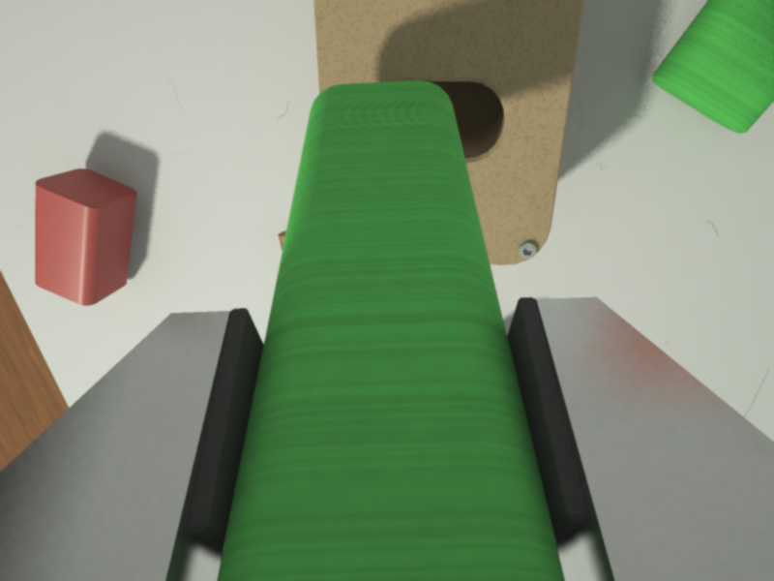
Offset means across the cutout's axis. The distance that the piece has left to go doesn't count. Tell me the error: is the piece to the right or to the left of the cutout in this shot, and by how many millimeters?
To the left, 10.9 millimeters
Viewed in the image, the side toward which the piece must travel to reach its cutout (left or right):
Right
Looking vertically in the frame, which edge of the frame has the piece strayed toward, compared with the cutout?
The top edge
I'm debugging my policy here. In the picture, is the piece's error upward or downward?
Upward
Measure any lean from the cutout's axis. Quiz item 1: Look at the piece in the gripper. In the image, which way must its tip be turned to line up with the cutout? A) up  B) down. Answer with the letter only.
B
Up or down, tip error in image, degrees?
Up 20°
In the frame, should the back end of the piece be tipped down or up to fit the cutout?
up
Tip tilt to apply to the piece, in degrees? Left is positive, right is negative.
-12°
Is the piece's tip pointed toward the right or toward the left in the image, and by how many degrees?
Toward the left, 12°
